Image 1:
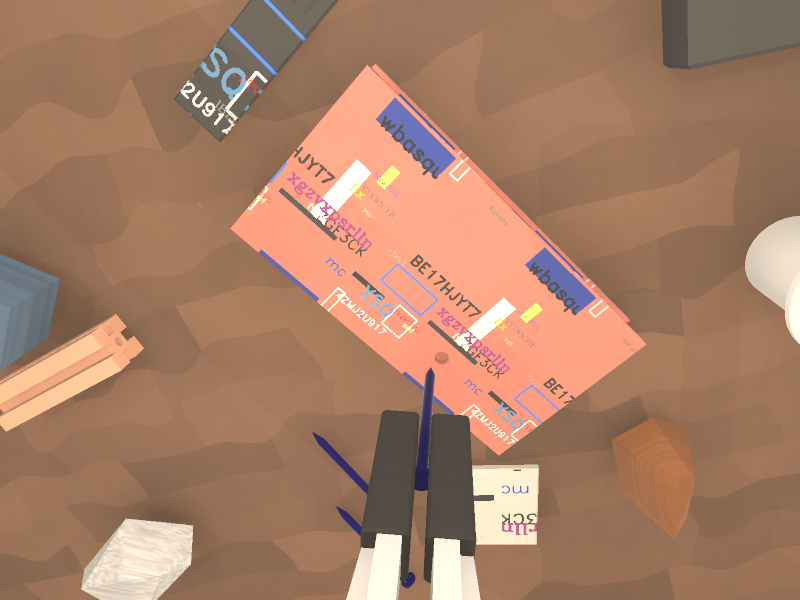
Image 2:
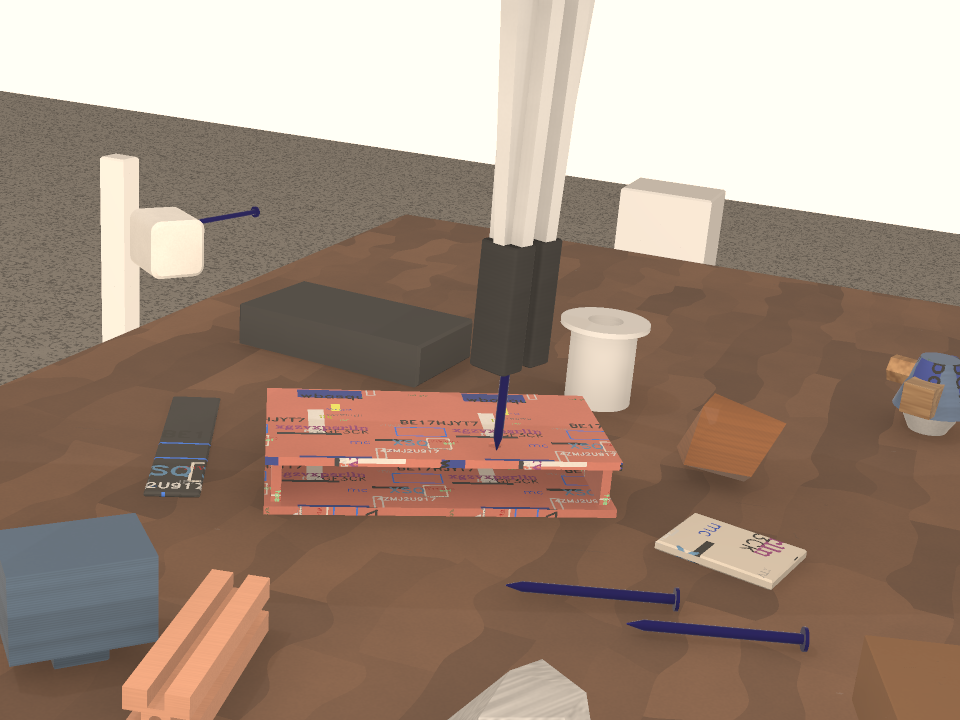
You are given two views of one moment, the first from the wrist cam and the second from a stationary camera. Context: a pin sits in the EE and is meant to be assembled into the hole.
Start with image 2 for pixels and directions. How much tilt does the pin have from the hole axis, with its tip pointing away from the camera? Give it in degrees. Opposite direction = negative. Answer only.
2

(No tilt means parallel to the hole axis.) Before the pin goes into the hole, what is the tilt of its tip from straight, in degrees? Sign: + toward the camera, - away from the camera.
-2°

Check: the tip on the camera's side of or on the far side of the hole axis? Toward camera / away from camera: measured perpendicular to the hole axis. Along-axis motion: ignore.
Camera's side

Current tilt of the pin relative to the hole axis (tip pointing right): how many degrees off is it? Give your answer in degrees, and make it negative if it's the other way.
-1

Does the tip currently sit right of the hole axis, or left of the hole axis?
Right
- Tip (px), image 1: (430, 367)
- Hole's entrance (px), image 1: (441, 359)
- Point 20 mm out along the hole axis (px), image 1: (440, 396)
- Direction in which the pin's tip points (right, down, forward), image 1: [0.08, -0.44, 0.89]
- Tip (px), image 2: (496, 449)
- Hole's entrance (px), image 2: (494, 444)
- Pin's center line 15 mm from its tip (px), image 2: (501, 405)
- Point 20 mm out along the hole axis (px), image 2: (500, 385)
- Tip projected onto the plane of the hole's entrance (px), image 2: (496, 450)
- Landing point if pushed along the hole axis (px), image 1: (430, 367)
